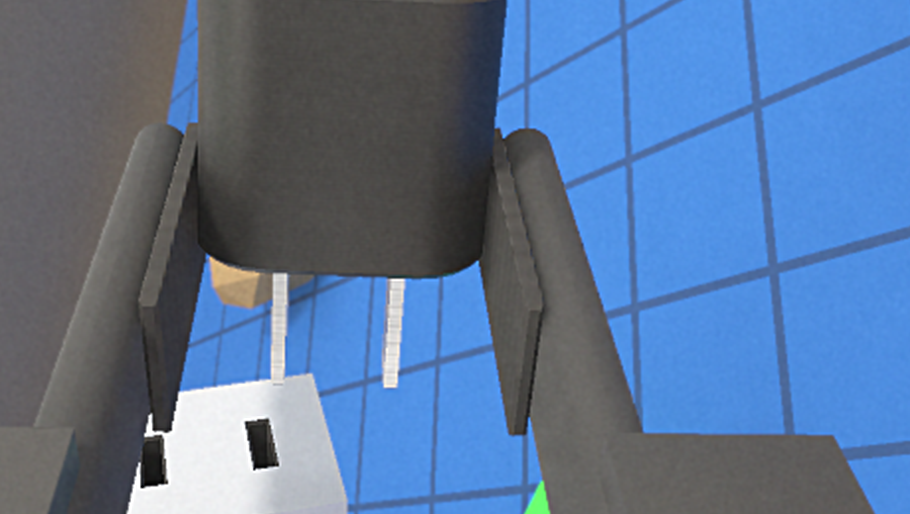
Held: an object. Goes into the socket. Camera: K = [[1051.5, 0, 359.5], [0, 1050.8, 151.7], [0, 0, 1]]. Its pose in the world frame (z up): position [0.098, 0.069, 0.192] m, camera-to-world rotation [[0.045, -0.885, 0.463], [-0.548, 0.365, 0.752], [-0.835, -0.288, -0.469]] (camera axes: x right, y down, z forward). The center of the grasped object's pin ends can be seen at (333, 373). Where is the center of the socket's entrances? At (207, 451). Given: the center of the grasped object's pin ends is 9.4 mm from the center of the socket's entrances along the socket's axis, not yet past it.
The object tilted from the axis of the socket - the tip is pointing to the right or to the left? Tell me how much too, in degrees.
3° left

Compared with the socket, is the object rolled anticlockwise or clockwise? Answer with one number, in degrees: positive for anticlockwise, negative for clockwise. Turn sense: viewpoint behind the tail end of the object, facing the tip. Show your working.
Across its tip, its midline runs from (272, 370) to (395, 375)
Matched to the socket, that would run from (272, 378) to (393, 368)
So it's rolled about 13° clockwise
Answer: -13

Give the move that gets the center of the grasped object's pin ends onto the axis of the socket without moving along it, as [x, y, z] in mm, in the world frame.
[-3.4, 6.3, 13.2]

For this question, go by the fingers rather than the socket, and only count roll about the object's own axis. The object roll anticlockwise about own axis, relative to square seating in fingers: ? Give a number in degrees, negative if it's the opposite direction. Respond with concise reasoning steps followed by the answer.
Across its tip, its midline runs from (272, 370) to (395, 375)
Square in the fingers, that would run from (272, 370) to (395, 375)
So it's rolled about 0°
Answer: 0

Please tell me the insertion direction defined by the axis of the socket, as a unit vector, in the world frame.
[-0.53, 0.71, -0.47]

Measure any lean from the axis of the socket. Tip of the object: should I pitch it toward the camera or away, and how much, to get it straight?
Away, 10°

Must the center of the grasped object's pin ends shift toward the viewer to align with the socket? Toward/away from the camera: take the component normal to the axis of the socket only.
Yes

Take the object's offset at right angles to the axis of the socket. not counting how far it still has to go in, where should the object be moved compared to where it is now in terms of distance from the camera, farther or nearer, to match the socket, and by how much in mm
nearer, 1.9 mm

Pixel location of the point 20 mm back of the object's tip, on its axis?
(341, 214)

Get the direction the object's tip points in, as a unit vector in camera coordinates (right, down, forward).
[-0.05, 0.94, 0.34]

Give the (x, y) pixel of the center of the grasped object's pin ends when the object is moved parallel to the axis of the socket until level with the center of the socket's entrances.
(333, 432)
